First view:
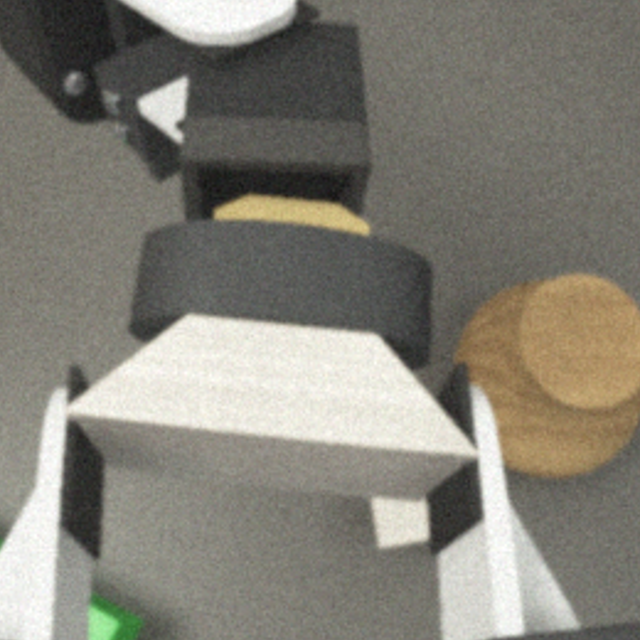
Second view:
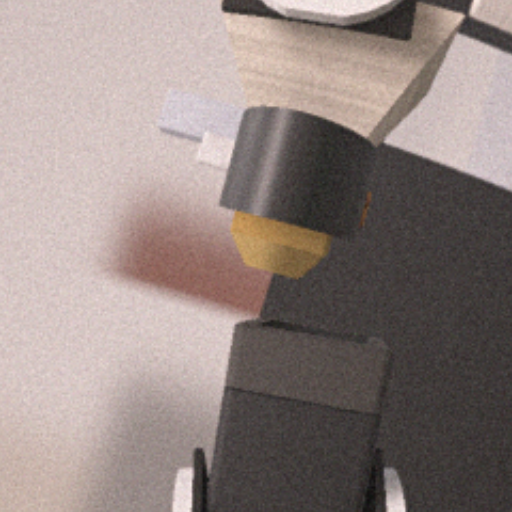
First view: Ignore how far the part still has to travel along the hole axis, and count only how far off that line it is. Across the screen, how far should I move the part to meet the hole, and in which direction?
2.6 mm to the left
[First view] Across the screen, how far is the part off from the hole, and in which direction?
2.6 mm to the right
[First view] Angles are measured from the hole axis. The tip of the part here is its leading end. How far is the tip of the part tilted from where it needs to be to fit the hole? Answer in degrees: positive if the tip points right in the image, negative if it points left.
+5°
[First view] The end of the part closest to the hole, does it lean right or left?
It leans right.
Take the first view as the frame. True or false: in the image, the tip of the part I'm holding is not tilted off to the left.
True
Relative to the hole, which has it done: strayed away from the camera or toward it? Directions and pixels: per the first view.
toward
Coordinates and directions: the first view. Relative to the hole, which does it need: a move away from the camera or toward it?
away
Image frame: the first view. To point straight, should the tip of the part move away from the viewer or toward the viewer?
away
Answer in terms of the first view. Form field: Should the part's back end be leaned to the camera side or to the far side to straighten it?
The back end should be leaned 5° to the camera side.
